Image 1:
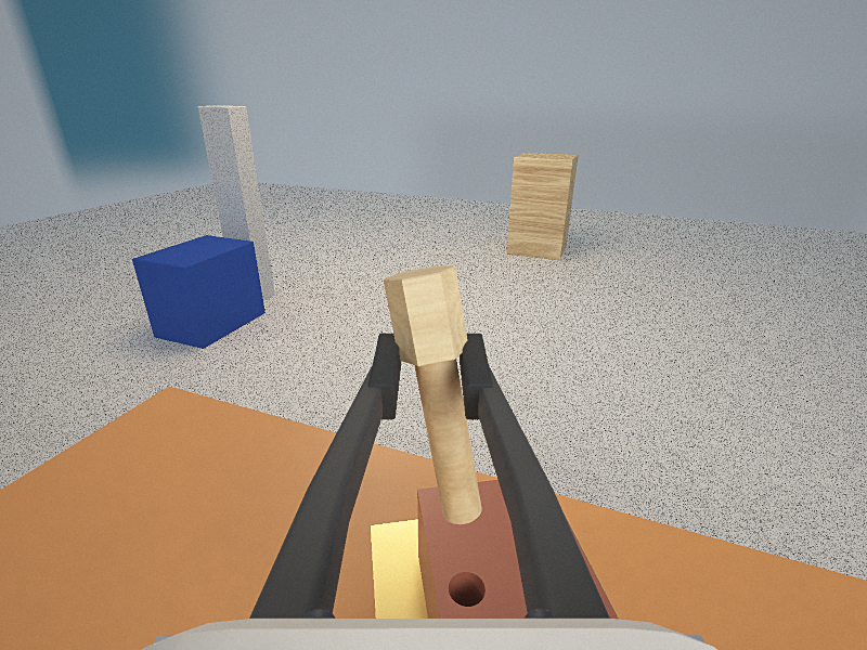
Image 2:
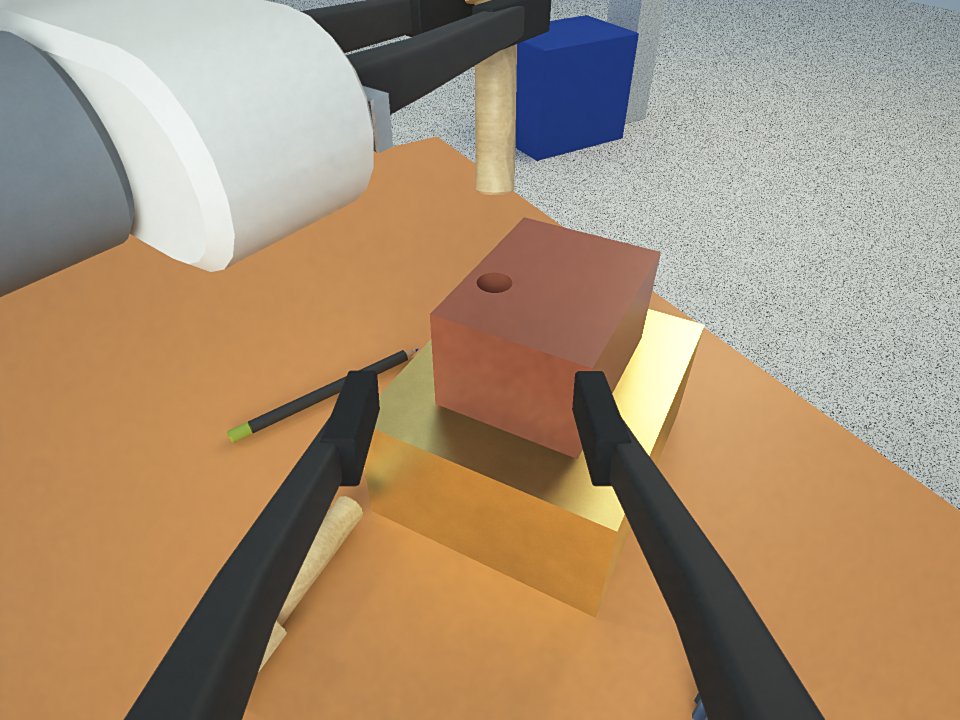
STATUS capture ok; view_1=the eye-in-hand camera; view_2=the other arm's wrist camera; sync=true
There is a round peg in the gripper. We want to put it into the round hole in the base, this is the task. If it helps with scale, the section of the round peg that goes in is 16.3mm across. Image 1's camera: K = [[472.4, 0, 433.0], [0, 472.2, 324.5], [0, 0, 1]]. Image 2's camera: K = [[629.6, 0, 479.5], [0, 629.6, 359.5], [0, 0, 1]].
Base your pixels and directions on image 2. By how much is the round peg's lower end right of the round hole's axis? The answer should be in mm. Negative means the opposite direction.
-1

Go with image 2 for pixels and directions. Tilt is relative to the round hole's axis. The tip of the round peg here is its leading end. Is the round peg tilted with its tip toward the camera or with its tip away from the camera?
It's tilted 16.3° with its tip toward the camera.

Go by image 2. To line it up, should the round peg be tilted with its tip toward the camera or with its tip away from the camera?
Tilt it 16.3° with its tip away from the camera.

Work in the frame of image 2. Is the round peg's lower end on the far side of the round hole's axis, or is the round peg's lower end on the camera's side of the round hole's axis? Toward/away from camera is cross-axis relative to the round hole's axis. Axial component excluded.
Far side

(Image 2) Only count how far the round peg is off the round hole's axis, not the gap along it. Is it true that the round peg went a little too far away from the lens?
Yes

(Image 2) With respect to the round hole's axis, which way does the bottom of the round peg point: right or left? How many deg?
Right, 0.8°
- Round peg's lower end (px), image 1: (462, 513)
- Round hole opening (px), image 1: (466, 588)
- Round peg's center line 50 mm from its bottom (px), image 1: (442, 402)
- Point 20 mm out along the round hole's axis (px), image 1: (468, 558)
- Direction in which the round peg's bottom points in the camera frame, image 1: [0.17, 0.96, 0.22]
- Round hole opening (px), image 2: (494, 282)
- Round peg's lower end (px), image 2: (495, 191)
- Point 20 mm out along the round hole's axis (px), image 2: (495, 244)
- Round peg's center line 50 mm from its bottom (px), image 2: (495, 59)
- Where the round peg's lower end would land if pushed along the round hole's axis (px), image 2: (493, 277)
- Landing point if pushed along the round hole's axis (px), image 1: (459, 582)

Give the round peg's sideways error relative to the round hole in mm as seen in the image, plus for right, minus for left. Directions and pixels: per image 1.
-3 mm

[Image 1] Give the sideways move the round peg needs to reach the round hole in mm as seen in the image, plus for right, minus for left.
+3 mm
